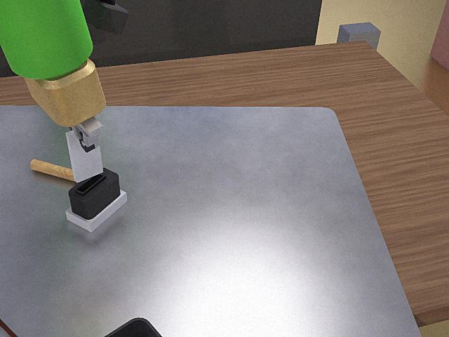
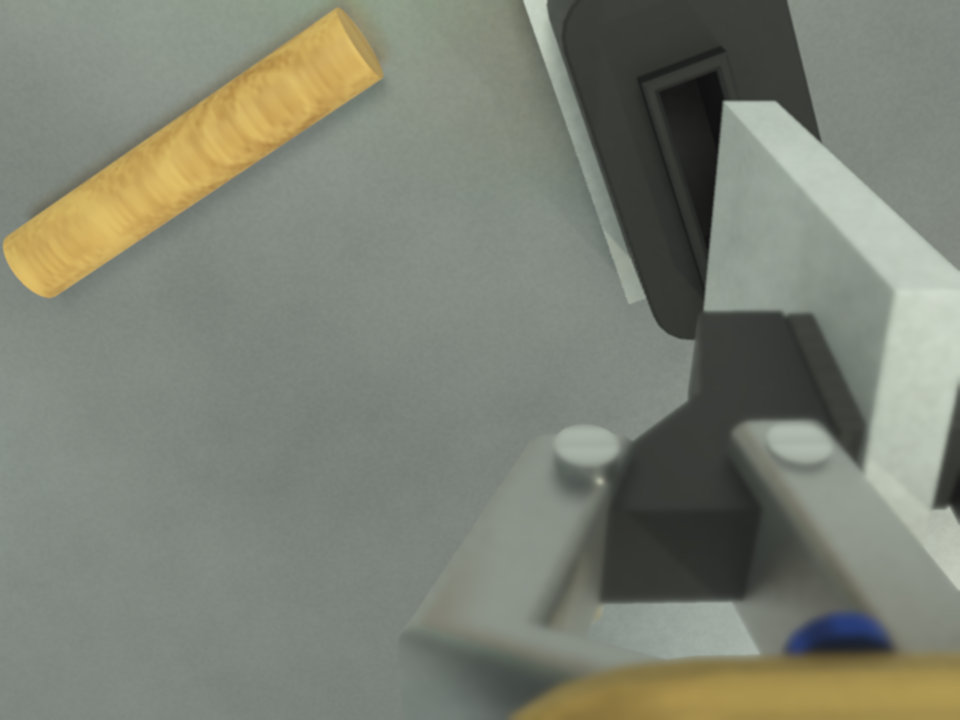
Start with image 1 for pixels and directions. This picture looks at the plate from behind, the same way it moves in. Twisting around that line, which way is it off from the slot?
Clockwise.
